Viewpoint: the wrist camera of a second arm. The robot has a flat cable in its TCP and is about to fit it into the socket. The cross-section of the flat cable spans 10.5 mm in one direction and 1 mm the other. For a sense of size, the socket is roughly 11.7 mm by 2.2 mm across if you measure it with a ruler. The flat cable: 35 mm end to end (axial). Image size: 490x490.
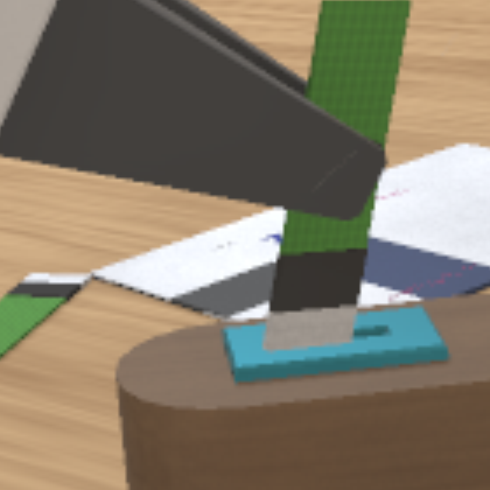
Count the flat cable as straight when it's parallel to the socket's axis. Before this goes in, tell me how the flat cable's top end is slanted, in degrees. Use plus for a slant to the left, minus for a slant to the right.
-13°
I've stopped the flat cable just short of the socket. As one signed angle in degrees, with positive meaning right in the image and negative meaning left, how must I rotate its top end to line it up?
-13°
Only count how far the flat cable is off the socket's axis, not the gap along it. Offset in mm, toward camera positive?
12.6 mm
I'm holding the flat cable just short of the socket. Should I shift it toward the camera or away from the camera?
I should shift it away from the camera.
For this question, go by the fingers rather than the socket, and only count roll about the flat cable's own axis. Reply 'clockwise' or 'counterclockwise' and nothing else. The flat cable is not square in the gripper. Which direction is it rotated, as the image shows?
counterclockwise
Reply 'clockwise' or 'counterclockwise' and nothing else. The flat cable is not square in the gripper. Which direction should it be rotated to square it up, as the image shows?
clockwise
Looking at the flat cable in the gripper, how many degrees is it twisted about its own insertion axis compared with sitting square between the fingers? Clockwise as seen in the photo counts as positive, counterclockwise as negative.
-30°
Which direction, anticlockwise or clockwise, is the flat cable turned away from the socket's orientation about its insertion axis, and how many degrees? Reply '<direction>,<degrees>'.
anticlockwise,30
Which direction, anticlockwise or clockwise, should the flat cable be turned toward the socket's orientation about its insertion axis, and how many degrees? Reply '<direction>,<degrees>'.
clockwise,30
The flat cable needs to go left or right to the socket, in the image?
Right
